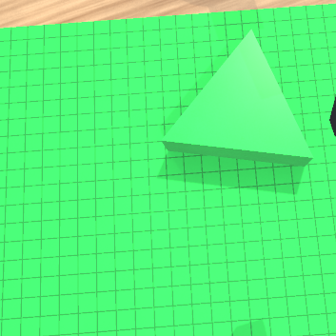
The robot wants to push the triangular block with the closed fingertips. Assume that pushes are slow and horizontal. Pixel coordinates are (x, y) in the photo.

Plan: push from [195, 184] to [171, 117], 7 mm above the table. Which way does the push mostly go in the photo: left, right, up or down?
up

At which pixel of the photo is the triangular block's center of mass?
[241, 114]

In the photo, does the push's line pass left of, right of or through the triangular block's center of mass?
Left of it

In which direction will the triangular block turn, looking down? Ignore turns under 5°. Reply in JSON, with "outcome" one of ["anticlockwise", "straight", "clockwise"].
{"outcome": "clockwise"}
